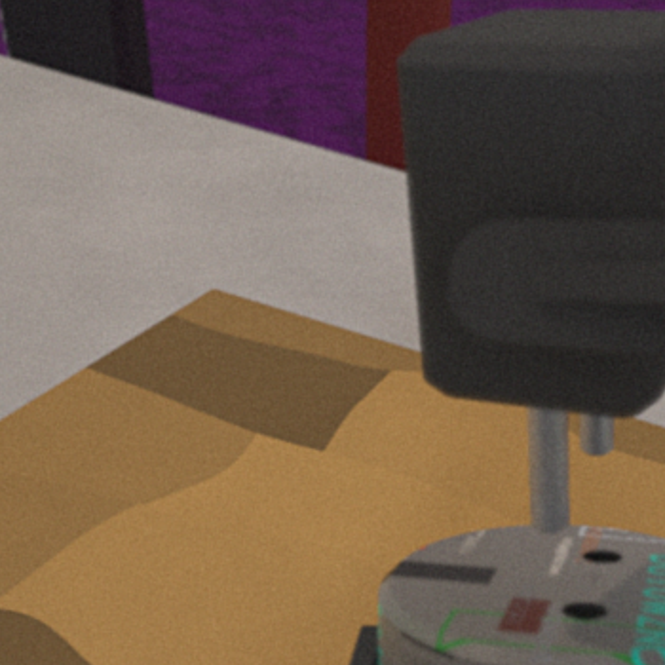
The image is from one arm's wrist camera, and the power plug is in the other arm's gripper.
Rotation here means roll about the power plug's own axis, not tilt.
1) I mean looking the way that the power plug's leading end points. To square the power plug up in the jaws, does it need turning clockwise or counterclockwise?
Counterclockwise
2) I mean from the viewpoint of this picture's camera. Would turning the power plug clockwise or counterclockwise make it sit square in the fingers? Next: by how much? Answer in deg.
Counterclockwise, 3.0 degrees
